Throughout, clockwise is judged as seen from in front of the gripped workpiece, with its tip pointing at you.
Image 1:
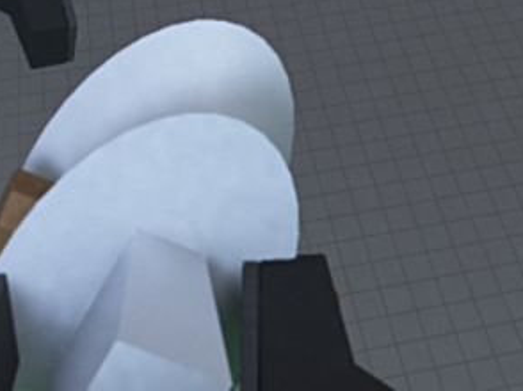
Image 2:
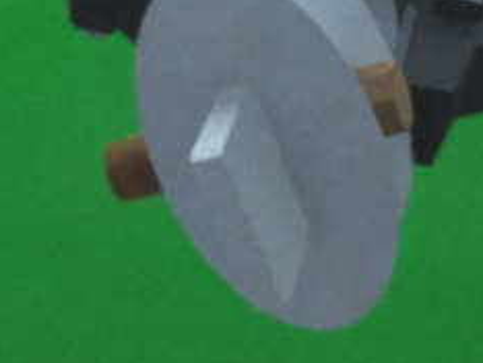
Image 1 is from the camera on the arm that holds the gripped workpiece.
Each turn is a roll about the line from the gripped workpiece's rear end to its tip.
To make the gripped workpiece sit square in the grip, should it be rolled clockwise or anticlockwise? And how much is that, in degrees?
clockwise, 30°
